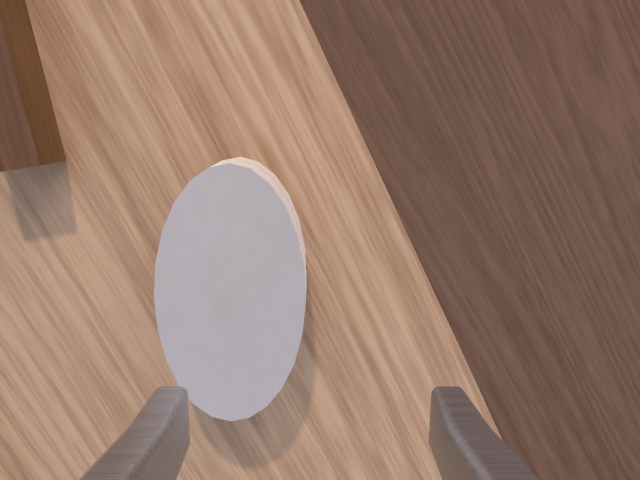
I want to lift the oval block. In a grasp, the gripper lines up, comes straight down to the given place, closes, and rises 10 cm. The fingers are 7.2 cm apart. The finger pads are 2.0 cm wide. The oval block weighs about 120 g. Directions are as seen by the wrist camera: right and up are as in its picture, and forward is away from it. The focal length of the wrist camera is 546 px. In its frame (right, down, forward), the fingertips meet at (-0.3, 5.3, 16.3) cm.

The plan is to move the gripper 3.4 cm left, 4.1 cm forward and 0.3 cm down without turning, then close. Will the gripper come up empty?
Yes.

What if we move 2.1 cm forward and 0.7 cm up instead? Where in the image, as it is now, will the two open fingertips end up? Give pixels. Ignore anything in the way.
(203, 376) and (417, 376)

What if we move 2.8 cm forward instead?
(208, 391) and (413, 391)
